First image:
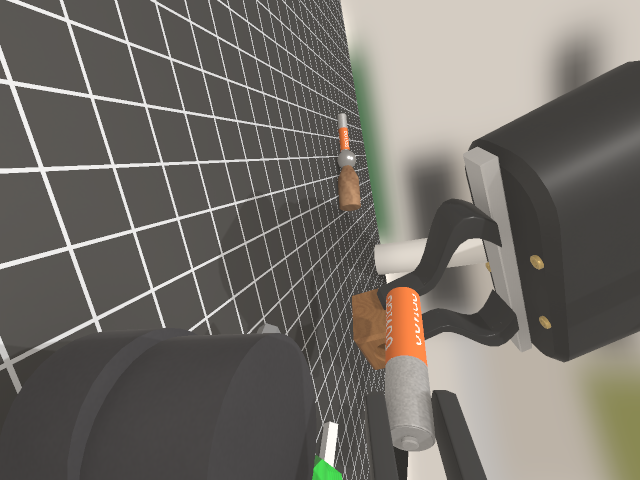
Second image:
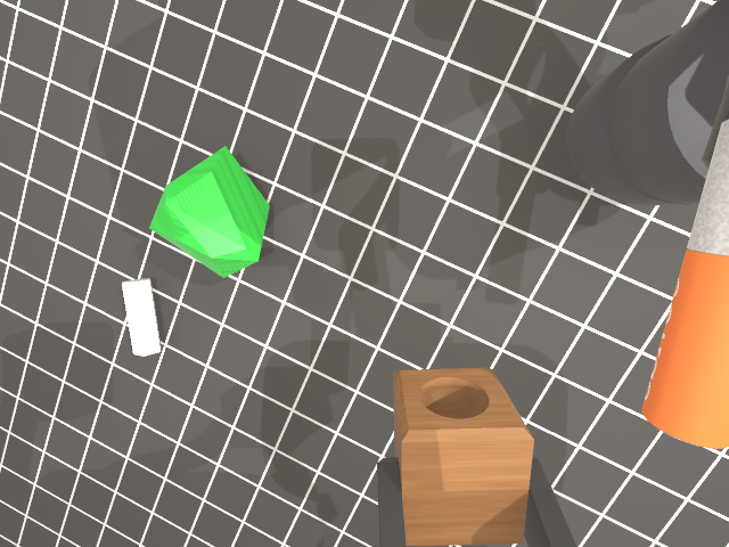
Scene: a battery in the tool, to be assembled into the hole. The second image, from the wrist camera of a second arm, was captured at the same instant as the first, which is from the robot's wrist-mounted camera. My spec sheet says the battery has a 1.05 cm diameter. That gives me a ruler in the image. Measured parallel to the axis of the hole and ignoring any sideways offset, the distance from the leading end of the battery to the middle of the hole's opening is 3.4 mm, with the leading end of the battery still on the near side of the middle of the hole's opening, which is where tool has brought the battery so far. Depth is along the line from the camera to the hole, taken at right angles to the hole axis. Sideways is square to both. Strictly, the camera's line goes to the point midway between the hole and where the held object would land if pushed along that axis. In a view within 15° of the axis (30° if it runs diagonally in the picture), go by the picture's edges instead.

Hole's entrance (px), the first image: x=390, y=352
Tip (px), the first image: x=402, y=298
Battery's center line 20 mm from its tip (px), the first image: x=405, y=348
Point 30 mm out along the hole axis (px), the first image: x=402, y=434
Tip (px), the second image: x=683, y=427
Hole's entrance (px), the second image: x=453, y=396
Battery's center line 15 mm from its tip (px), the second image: x=711, y=334
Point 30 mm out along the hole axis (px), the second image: x=458, y=242
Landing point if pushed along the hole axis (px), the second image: x=678, y=445
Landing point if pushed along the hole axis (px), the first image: x=401, y=290

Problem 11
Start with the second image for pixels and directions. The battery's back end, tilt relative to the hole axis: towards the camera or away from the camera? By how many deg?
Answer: 8 deg away

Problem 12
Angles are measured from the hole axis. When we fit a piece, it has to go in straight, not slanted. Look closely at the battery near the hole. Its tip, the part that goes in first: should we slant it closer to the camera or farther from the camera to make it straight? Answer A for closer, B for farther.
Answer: B

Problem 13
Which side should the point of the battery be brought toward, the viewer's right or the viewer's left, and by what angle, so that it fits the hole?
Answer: The viewer's right, 4°

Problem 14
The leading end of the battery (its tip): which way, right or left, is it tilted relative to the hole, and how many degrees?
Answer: Left, 4°
